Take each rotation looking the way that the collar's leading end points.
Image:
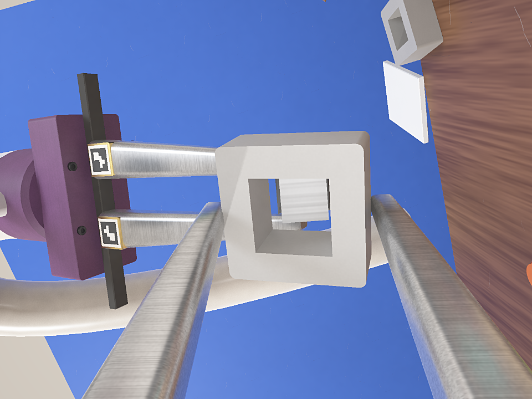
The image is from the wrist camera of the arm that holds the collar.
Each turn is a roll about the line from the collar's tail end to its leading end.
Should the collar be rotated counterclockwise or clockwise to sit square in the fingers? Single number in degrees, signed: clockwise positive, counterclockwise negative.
1
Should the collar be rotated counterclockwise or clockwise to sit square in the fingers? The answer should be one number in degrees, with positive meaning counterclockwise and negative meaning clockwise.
-1
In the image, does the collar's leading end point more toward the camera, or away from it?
Away
